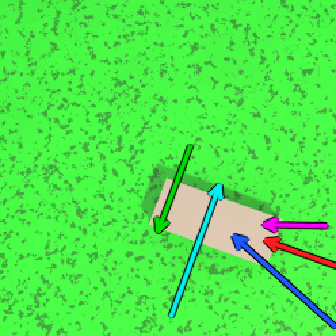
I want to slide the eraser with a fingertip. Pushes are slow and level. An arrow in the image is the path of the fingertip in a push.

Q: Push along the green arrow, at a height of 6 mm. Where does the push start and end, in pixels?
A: From [190, 146] to [158, 230]

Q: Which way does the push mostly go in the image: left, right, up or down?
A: down

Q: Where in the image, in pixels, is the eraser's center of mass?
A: [217, 223]

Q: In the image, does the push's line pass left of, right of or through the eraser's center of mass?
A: Left of it

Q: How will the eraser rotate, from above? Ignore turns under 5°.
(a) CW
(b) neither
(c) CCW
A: c
